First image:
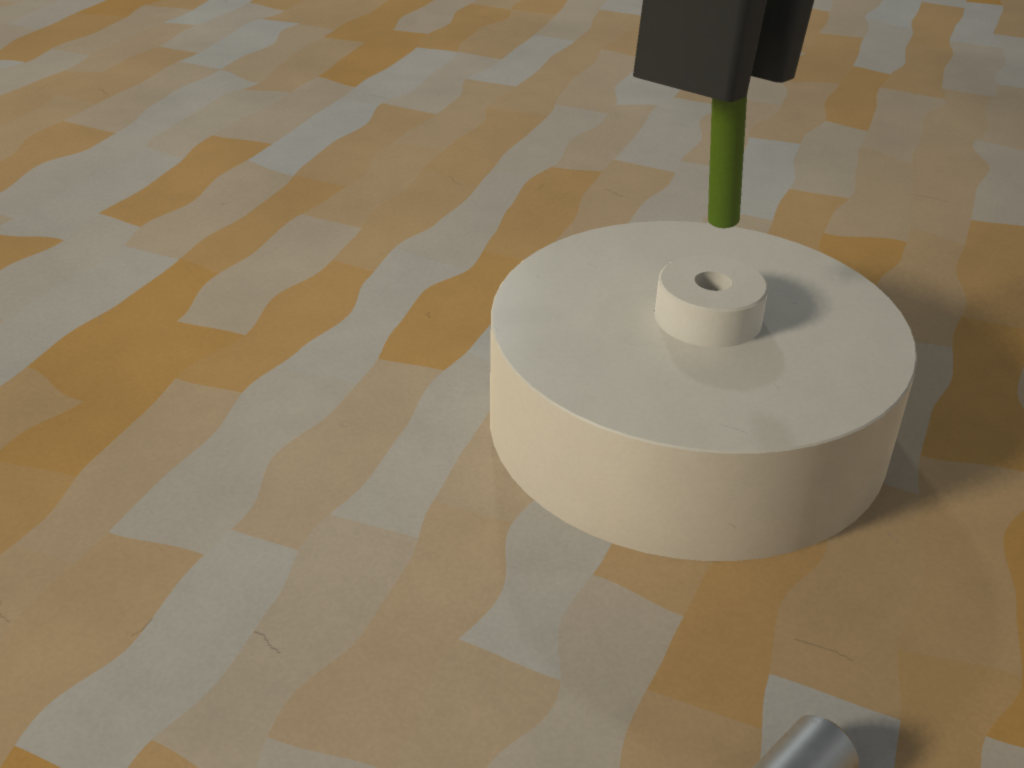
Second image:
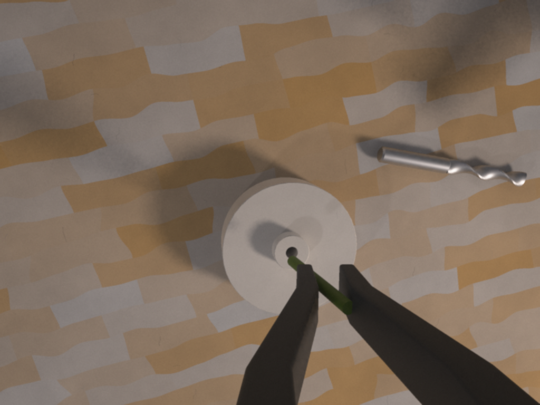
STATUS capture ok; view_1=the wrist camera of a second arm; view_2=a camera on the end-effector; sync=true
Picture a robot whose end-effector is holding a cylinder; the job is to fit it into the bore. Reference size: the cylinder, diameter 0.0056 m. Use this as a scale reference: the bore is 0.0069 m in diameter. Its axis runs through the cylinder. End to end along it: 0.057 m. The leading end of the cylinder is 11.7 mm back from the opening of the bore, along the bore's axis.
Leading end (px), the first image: (723, 218)
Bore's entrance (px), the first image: (713, 281)
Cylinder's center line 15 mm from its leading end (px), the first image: (727, 146)
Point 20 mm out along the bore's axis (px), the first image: (728, 181)
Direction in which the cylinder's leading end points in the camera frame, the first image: [0.10, 0.72, 0.69]
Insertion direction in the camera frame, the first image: [-0.02, 0.81, 0.58]
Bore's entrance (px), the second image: (291, 252)
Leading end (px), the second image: (292, 260)
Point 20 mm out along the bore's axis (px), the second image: (299, 264)
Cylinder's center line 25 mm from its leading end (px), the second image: (312, 278)
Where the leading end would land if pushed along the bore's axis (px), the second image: (288, 254)
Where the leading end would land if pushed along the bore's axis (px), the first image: (715, 275)

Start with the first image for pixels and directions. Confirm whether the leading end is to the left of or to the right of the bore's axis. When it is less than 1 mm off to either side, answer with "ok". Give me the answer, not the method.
ok

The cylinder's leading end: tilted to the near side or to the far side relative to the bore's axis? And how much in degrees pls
10° to the far side

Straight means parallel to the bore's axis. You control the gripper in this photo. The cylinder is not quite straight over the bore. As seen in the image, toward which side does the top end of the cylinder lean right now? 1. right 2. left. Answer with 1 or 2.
2

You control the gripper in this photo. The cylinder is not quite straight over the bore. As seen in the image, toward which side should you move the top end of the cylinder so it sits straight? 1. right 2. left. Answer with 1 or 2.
1

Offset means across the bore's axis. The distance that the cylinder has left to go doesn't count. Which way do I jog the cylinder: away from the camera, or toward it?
toward

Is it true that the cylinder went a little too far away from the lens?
Yes
